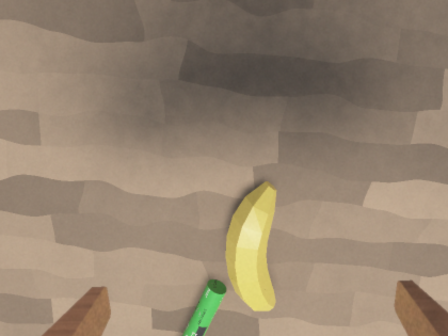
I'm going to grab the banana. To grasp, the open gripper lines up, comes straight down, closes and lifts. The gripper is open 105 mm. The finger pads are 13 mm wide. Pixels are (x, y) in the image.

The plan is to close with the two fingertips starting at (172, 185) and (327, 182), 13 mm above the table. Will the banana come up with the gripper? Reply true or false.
false
